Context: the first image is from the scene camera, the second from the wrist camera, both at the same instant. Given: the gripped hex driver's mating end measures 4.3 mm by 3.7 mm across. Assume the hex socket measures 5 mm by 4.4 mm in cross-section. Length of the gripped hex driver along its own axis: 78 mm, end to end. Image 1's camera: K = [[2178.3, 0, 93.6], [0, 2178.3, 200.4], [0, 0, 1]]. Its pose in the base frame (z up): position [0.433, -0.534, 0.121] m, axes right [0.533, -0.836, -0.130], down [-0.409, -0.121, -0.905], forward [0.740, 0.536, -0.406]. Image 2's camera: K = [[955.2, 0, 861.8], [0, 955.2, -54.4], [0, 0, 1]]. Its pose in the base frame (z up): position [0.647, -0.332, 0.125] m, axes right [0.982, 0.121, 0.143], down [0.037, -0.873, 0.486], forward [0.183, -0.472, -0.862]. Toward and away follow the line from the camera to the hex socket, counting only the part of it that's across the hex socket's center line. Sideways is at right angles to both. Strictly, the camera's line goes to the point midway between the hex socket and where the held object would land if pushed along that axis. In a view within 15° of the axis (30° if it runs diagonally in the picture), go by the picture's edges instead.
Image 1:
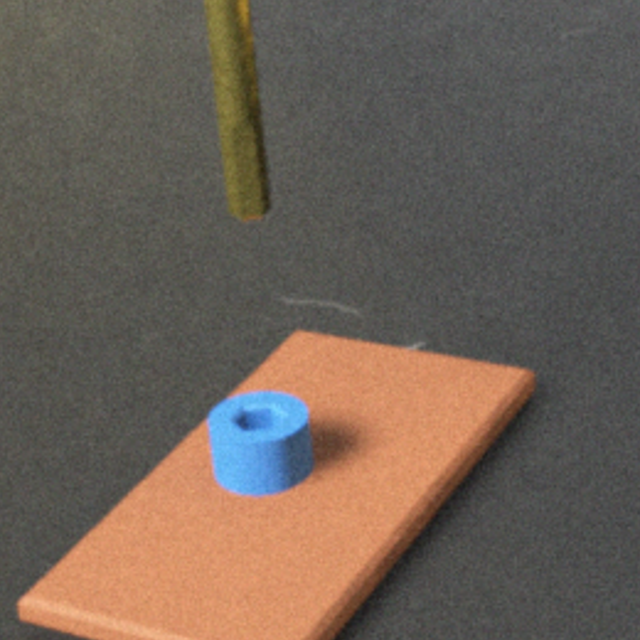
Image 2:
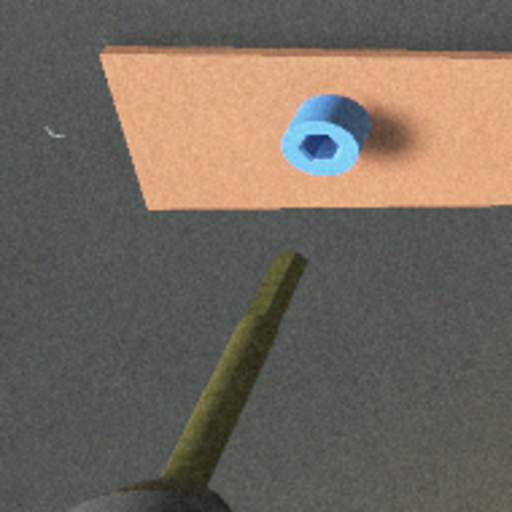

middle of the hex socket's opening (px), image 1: x=258, y=416
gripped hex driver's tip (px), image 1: x=250, y=212
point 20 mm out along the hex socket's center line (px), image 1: x=237, y=240
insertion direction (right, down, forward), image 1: [0.13, 0.90, 0.41]
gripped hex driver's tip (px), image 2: x=291, y=260
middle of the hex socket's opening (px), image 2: x=320, y=148
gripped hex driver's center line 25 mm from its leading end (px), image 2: x=200, y=448
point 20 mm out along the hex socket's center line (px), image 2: x=265, y=255
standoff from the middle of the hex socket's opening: 21.3 mm
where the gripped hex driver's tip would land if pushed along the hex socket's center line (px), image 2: x=346, y=146
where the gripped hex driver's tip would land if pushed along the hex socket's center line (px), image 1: x=271, y=399
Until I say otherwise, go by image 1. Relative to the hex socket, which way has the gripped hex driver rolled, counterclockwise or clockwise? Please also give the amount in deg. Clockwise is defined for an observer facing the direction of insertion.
counterclockwise, 5°
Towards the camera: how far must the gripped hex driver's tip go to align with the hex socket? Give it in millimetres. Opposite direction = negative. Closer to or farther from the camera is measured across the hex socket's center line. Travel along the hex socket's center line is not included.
3.2
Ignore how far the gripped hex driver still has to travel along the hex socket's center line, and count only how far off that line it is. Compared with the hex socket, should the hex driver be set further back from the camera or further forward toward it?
Further forward
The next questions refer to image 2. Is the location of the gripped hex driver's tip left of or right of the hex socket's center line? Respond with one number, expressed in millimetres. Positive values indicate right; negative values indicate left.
3.0
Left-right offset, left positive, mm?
-3.0 mm
